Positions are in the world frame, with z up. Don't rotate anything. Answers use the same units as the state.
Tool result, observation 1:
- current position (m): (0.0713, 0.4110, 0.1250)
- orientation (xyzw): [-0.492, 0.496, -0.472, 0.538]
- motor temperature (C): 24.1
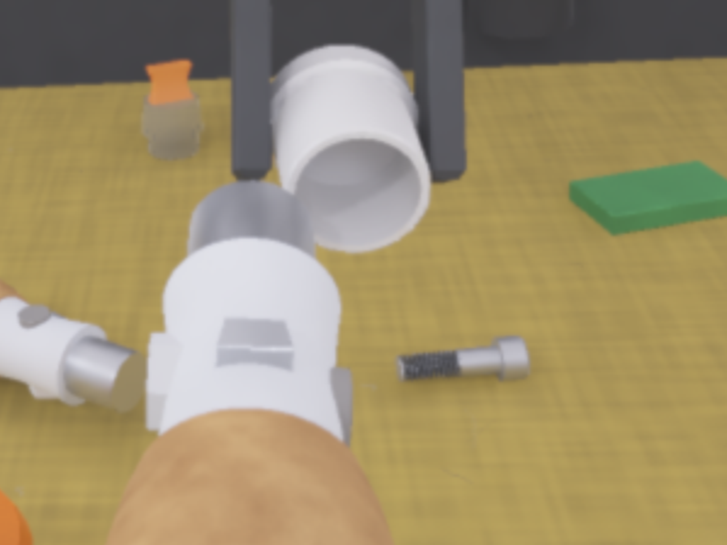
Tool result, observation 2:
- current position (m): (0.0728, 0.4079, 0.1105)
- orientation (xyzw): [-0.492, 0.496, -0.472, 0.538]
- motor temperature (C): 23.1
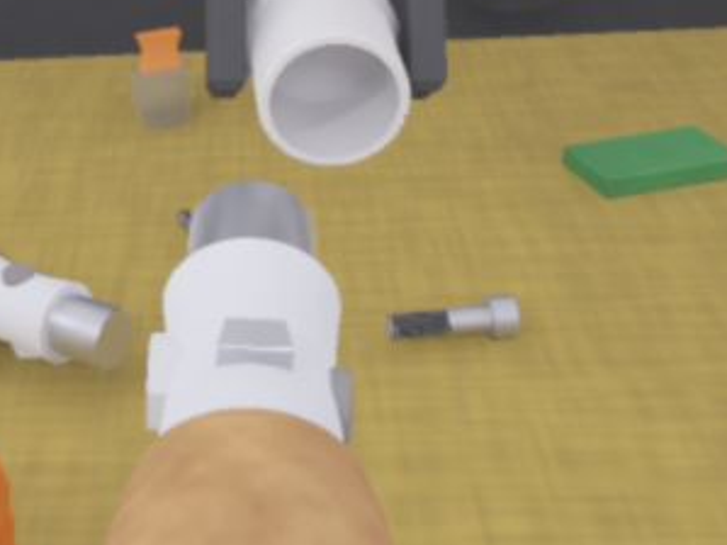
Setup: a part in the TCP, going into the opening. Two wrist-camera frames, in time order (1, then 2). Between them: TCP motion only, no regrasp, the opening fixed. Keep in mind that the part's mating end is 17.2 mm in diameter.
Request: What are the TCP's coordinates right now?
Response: (0.0728, 0.4079, 0.1105)

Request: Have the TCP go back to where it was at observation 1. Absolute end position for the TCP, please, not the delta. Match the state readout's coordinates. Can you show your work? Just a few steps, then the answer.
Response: Now at (0.0728, 0.4079, 0.1105)
Move by (-0.0015, 0.0031, 0.0145)
x: 0.0728 - 0.0015 = 0.0713
y: 0.4079 + 0.0031 = 0.4110
z: 0.1105 + 0.0145 = 0.1250
Final answer: (0.0713, 0.4110, 0.1250)

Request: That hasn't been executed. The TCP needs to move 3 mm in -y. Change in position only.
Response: (0.0000, -0.0030, 0.0000)
